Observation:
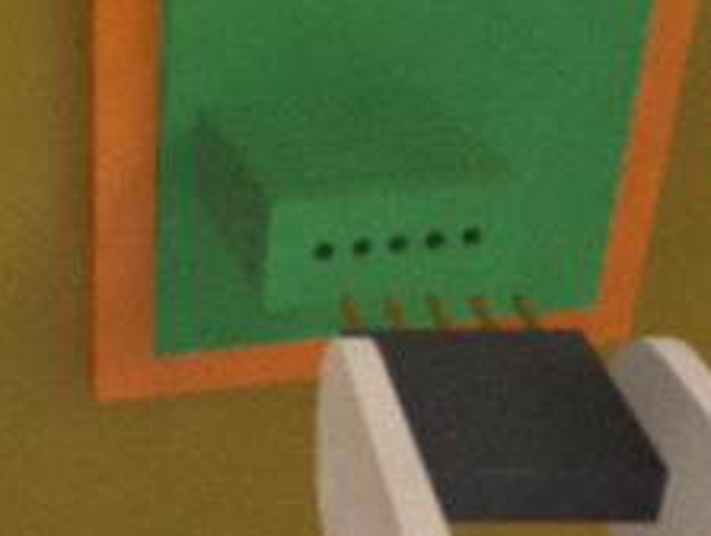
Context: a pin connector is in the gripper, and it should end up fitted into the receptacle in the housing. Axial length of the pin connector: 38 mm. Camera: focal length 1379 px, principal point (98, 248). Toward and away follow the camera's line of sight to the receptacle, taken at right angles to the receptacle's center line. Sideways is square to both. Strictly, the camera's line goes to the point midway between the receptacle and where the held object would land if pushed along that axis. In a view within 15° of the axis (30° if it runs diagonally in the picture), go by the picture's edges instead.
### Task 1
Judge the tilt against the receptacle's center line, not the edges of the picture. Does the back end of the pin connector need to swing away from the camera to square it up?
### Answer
Yes
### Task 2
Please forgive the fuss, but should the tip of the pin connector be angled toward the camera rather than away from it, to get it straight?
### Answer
Yes
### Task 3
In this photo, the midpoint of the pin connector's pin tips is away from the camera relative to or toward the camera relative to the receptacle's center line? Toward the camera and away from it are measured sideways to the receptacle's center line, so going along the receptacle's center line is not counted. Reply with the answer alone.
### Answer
Toward
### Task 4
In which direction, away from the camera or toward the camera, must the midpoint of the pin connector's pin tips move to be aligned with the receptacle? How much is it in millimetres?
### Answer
2.6 mm away
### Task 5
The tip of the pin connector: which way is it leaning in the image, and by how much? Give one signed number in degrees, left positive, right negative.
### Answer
-9°
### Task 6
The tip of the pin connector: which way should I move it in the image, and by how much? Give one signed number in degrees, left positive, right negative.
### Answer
9°
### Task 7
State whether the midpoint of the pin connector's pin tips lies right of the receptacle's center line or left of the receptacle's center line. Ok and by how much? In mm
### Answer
1.2 mm left
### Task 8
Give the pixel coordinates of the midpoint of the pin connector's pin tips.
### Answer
(434, 301)
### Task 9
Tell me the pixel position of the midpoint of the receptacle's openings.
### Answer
(398, 245)
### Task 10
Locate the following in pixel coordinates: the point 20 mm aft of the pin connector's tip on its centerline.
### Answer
(475, 393)
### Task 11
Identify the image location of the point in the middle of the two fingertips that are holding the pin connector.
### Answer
(475, 396)
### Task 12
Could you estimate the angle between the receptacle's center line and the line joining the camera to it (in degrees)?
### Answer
36
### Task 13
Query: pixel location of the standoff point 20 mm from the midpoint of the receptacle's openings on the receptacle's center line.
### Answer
(467, 323)
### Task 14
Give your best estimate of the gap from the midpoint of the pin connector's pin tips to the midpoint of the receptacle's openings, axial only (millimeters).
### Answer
16.4
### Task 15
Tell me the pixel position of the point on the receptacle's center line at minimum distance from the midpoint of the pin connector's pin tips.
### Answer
(453, 307)
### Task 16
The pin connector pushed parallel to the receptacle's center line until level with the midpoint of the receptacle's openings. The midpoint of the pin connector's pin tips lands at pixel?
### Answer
(380, 239)
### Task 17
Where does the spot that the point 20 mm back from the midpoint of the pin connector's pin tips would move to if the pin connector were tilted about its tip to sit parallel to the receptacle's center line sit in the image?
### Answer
(513, 393)
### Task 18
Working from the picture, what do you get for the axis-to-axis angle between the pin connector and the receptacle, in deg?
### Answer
12
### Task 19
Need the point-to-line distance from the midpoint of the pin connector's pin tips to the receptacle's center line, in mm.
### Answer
2.9
